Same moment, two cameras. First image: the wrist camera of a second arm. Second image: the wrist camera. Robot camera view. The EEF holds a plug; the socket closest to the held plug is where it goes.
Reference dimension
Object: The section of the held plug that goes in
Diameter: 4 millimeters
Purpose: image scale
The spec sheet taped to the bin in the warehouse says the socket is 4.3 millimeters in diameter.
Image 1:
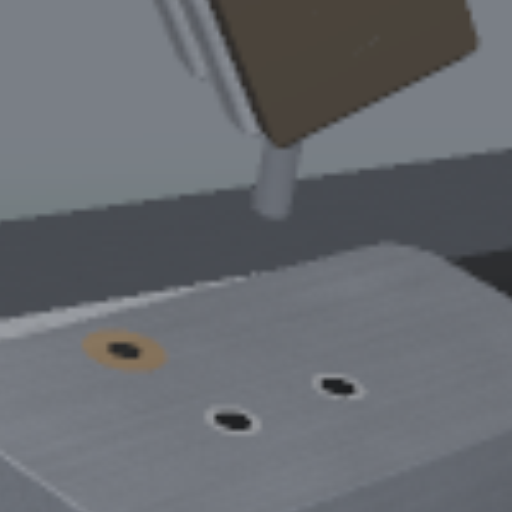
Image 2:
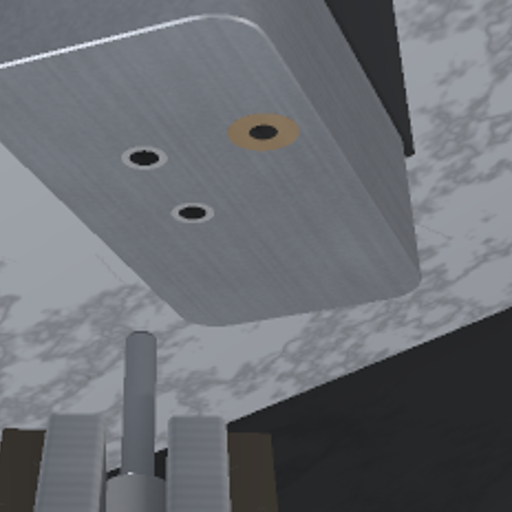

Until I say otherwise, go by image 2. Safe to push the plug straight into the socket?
Not yet. Shift the plug 0.7 mm away from the camera. Then slide it straight in.
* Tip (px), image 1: x=269, y=214
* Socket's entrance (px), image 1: x=233, y=421
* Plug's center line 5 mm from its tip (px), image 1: x=277, y=171
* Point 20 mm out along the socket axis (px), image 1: x=265, y=262
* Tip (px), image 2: x=141, y=335
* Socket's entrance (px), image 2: x=144, y=157
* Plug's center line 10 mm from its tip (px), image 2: x=139, y=414
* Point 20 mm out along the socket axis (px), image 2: x=142, y=293
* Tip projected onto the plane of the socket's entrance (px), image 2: x=144, y=155
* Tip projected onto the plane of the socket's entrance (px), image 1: x=227, y=421

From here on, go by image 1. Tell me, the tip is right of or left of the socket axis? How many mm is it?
Left, 0.6 mm
